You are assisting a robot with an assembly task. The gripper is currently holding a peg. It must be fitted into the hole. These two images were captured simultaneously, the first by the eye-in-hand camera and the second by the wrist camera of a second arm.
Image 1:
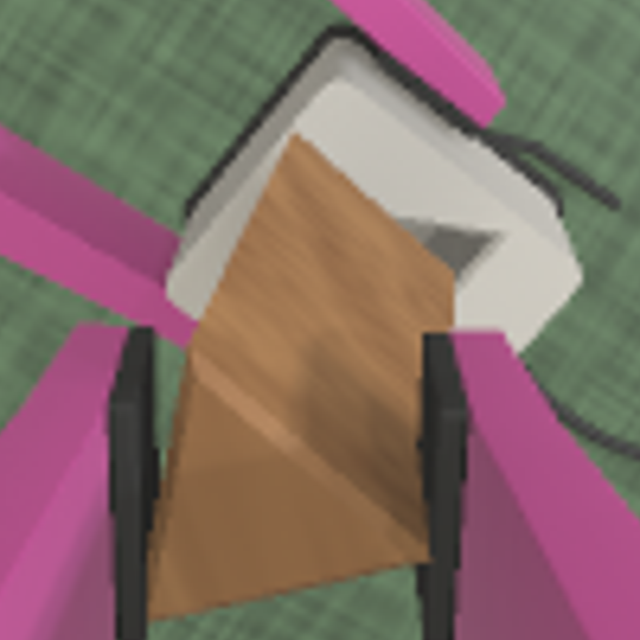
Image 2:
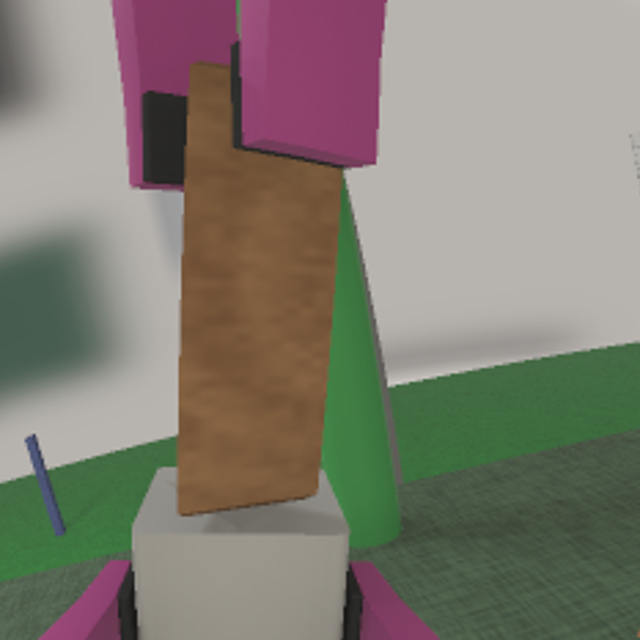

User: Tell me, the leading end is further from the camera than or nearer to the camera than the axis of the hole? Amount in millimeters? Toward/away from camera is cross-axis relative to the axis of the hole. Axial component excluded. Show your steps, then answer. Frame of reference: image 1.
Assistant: Image 1: leading end at [334, 243], hole at [373, 283]
Image 2: leading end at [231, 494], hole at [240, 495]
Let g be the gap along the axis, d the offset away from image 1's camera, and s the offset to the right in image 1
s ≈ -5.2 mm
In image 1 it looks -5.1 mm out along the axis: 0.34 g + 0.94 d + 0.04 s = -5.1
In image 2 it looks 0.1 mm out along the axis: 0.95 g + 0.19 d + 0.24 s = 0.1
Solving: g = 2.7 mm, d = -6.2 mm
Answer: 6.2 mm nearer
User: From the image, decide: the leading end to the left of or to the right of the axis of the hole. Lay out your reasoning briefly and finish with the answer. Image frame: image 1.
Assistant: Leading end at [334, 243], hole at [373, 283]
Gap along the axis ≈ 2.6 mm
Pushed straight in, it lands at [334, 236]
Its miss has a component of 39.8 px to the left
Scale that way ≈ 7.74 px/mm
Offset = 39.8 / 7.74 = 5.1 mm
Answer: left
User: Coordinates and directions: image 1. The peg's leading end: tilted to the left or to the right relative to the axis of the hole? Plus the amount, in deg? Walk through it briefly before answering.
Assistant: Leading end at [334, 243]
50 mm back along its center line: [286, 403]
If it were straight, that would be at [323, 405]
The difference has a component of 37.2 px to the left
At about 10.42 px/mm, that's 37.2 / 10.42 = 3.6 mm
Its rear end leans asin(3.6 / 50) = 4° that way, so its leading end points to the right
Answer: 4° right
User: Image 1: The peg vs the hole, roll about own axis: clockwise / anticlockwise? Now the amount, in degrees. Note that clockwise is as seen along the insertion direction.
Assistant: 34° clockwise
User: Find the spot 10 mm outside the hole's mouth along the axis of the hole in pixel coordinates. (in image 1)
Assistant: [373, 310]
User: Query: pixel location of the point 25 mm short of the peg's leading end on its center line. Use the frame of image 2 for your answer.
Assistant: [236, 359]
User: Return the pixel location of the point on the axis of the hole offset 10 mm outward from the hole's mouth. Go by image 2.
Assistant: [240, 445]
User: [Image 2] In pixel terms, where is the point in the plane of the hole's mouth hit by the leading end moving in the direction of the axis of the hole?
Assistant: [231, 508]
